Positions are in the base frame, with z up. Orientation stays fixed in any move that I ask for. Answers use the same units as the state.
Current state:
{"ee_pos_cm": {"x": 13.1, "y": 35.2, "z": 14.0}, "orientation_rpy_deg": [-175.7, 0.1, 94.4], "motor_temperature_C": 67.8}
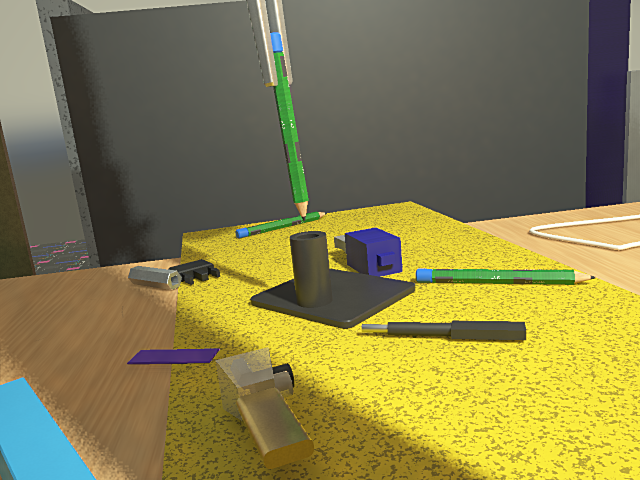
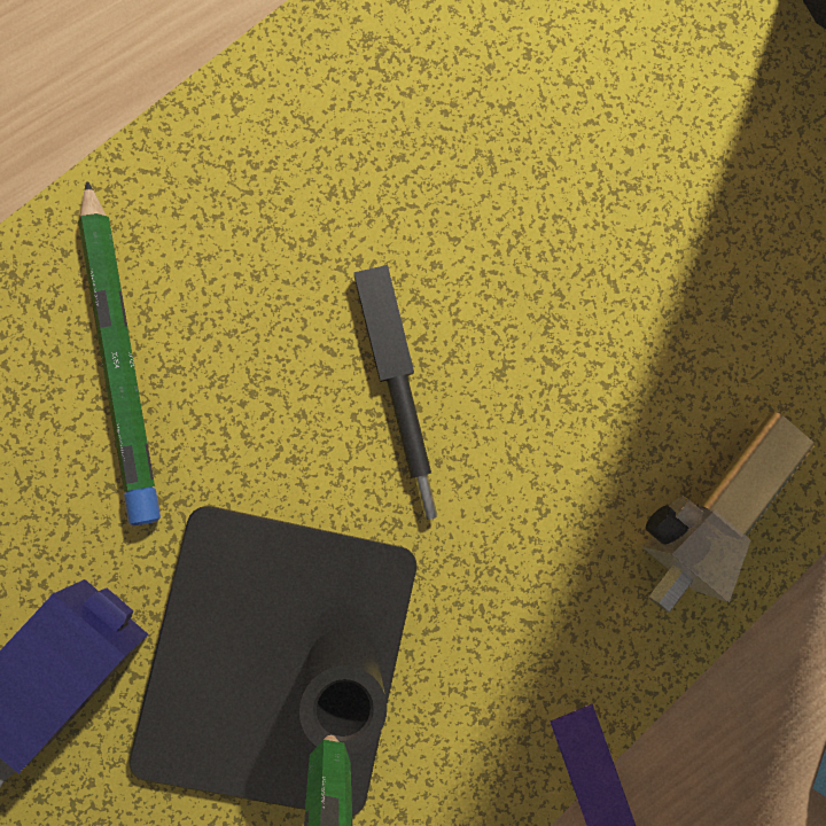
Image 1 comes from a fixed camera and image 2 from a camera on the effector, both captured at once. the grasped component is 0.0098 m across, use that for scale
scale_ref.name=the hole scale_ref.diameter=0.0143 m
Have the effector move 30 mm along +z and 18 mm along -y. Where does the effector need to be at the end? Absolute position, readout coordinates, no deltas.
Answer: {"x": 13.1, "y": 33.4, "z": 17.0}
